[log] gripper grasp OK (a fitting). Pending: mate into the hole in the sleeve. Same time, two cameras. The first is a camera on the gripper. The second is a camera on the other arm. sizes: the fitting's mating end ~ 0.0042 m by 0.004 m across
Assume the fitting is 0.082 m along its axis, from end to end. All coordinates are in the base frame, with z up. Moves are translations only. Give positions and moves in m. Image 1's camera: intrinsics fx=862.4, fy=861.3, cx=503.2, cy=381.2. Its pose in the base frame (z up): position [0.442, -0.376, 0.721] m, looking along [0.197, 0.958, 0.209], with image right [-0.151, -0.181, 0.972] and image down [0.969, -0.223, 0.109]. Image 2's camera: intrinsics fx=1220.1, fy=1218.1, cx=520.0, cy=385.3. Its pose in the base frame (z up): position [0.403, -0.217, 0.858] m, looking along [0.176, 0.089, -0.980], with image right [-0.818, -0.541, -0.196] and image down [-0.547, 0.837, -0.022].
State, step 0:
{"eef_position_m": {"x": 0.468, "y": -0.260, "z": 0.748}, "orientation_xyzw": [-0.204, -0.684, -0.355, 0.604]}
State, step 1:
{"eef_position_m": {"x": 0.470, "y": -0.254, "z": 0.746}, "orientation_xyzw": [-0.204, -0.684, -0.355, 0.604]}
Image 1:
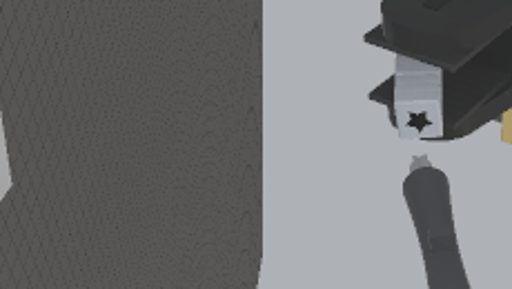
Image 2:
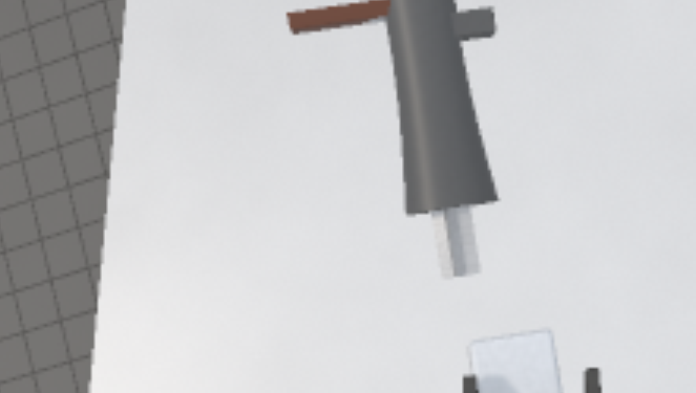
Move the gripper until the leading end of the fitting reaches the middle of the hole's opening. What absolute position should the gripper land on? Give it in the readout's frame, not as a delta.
{"x": 0.463, "y": -0.251, "z": 0.745}
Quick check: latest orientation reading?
[-0.204, -0.684, -0.355, 0.604]
